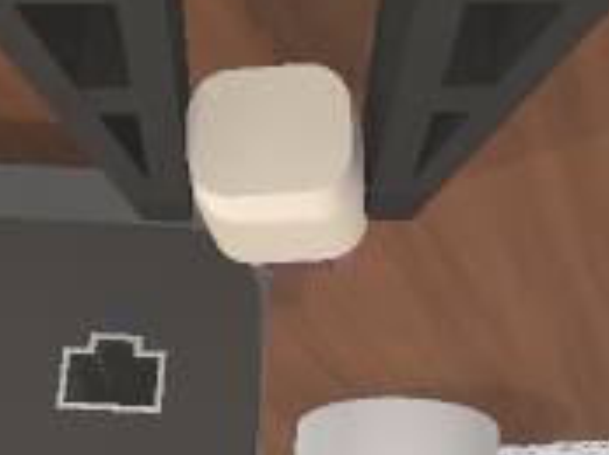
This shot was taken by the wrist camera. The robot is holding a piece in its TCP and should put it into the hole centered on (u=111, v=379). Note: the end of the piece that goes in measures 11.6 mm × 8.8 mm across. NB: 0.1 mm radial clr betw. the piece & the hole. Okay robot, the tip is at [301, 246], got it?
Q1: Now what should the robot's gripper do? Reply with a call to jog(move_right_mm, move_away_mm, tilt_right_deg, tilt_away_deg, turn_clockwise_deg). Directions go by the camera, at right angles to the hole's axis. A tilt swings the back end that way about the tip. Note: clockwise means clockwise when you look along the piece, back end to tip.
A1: jog(-25.3, -9.4, 9, 7, 4)
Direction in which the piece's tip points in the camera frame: [0.13, 0.21, 0.97]
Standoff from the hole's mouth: 14.6 mm
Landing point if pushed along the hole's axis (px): [297, 296]
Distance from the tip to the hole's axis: 27.0 mm
